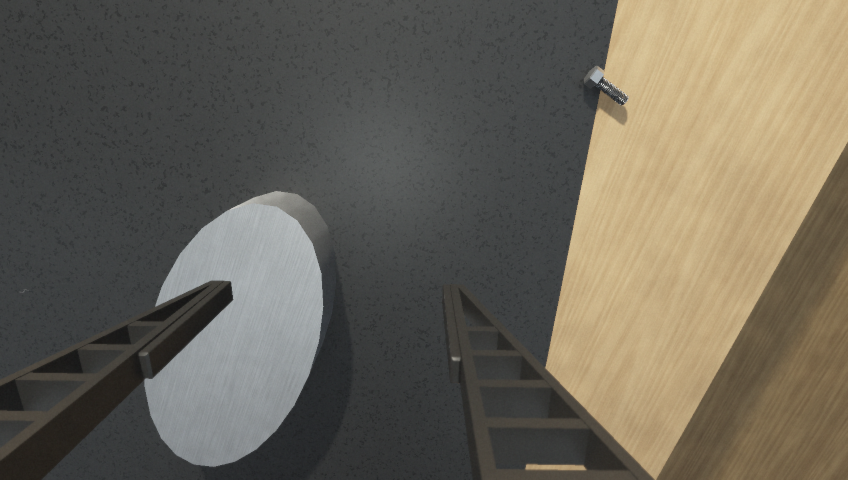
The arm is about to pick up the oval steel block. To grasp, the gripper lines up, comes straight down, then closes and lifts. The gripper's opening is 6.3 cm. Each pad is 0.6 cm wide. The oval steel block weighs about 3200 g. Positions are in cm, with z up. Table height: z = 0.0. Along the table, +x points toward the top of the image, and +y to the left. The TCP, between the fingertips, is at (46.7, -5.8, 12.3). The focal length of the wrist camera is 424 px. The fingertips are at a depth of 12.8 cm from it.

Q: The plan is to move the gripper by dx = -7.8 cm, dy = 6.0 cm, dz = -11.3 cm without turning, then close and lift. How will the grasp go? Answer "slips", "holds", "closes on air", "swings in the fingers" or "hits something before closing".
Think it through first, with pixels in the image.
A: Open fingertips: (230, 335) and (334, 336)
Their height above the table: 1.0 cm
Way in: a finger hits the oval steel block at (208, 362).
Answer: hits something before closing

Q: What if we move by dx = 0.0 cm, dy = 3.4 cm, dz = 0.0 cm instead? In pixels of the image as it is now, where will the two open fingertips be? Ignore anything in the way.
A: (119, 290) and (328, 293)

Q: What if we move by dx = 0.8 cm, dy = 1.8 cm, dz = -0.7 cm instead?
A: (182, 257) and (384, 260)

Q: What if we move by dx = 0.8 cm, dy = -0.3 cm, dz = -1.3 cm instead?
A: (257, 251) and (451, 254)

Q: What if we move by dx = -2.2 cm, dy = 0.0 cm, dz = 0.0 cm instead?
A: (241, 355) and (441, 358)

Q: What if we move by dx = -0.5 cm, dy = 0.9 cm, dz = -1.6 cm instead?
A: (228, 284) and (414, 287)

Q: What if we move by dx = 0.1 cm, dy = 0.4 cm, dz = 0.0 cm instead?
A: (218, 288) and (428, 291)

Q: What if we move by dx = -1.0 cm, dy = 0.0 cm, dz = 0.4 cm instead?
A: (229, 325) and (441, 329)

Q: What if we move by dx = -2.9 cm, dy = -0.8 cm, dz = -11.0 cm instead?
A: (337, 260) and (448, 261)
